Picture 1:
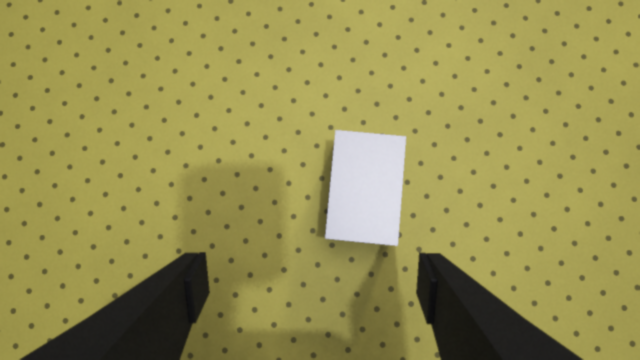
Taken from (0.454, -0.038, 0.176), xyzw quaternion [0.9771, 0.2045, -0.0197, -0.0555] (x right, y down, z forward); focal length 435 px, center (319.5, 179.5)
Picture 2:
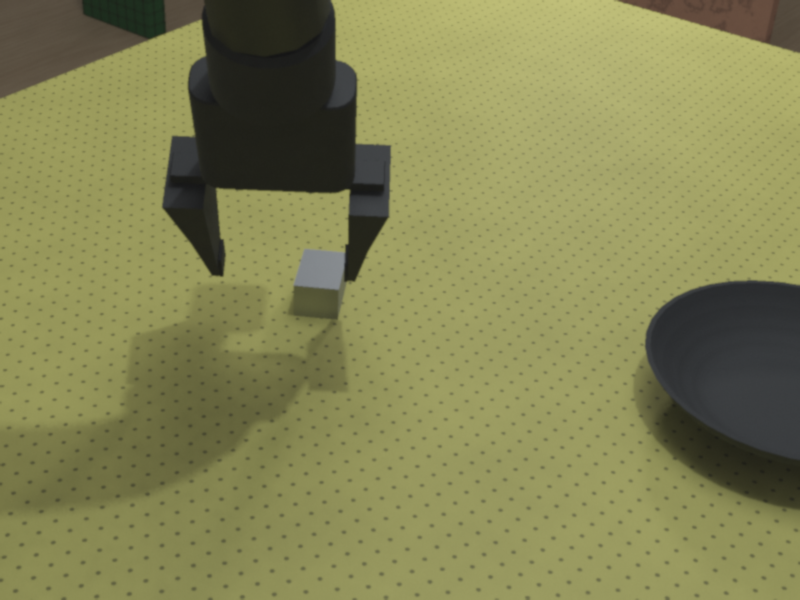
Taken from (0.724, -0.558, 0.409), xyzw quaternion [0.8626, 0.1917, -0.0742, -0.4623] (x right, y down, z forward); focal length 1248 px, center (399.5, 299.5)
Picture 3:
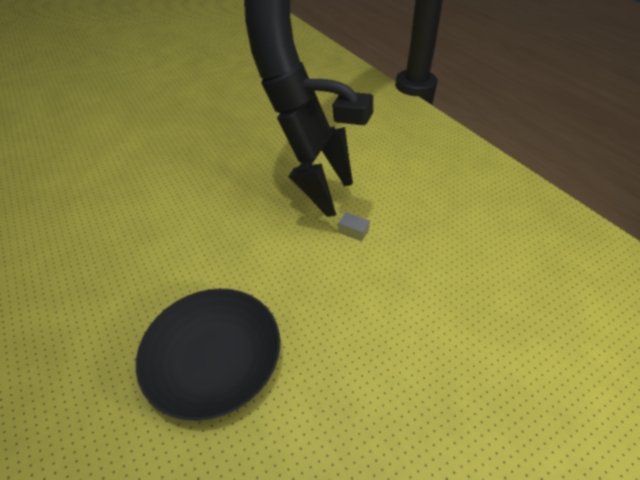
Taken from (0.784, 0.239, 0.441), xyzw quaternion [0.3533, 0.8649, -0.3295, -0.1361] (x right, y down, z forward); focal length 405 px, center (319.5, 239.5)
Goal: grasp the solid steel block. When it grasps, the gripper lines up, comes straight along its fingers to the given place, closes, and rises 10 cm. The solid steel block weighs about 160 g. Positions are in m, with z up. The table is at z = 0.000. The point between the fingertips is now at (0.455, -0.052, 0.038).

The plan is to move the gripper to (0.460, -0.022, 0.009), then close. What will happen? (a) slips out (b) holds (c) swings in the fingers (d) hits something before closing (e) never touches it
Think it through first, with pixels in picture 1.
Open fingertips: (274, 198) and (443, 198)
Their height above the table: 0.009 m
Way in: clear.
The fingers overlap it by 0.016 m from their tips.
Width at the pads: 0.026 m
Once gripped, the pads press on it head-on.
Weight: about 160 g
Center of mass: (363, 189)
The pads can hold that.
Answer: b
